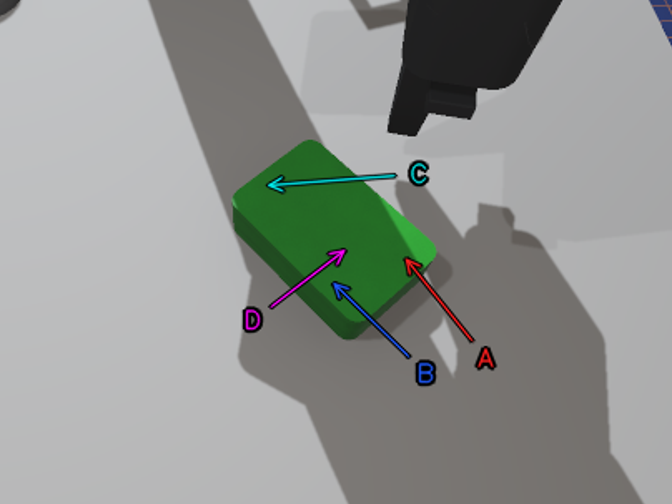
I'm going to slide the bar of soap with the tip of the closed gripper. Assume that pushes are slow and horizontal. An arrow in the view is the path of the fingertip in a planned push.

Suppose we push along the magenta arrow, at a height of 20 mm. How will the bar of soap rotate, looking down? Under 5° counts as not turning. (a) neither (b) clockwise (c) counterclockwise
c

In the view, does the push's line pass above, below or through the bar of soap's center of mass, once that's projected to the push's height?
Below it

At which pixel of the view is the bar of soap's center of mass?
[328, 237]

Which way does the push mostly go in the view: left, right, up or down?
right

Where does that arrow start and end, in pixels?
From [271, 306] to [343, 251]
